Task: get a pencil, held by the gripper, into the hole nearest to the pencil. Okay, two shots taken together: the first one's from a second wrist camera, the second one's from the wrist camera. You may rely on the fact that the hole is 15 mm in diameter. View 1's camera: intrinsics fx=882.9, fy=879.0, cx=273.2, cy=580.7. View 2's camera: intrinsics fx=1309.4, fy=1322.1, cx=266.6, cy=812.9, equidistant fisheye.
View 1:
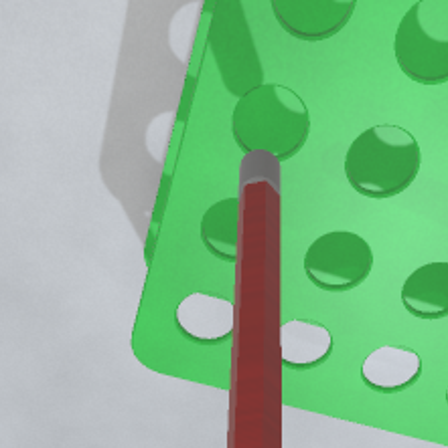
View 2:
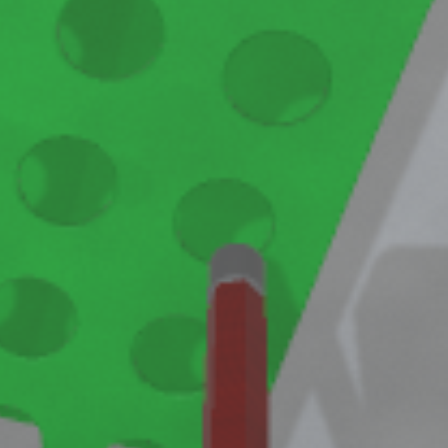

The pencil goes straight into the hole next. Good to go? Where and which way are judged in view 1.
Yes. It's lined up and straight, so guide it straight in.
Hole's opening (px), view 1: (270, 124)
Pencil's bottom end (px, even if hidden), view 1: (260, 167)
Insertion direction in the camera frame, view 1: [-0.01, -0.80, 0.60]
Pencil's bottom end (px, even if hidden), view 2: (236, 264)
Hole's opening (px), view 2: (224, 226)
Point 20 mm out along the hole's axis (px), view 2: (221, 283)
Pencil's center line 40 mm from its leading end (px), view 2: (235, 412)
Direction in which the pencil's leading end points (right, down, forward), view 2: [-0.01, -0.77, 0.64]
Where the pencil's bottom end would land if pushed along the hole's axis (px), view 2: (238, 221)
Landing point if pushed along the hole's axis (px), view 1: (260, 128)
